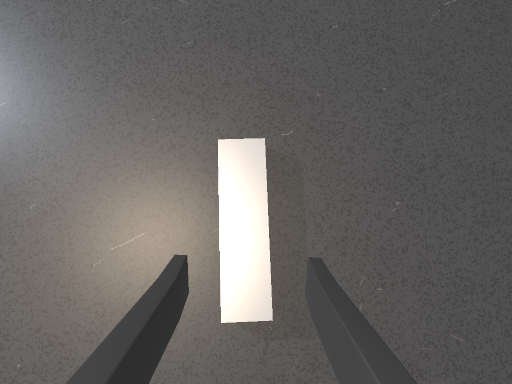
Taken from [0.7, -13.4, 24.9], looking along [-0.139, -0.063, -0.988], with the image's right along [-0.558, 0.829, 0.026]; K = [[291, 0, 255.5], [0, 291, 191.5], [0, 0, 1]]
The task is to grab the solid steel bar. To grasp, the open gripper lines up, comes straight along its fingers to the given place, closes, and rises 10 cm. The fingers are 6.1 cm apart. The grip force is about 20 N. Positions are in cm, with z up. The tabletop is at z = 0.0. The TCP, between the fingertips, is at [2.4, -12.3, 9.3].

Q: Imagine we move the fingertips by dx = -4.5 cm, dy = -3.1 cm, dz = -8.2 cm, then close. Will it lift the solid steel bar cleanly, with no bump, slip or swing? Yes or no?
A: Yes
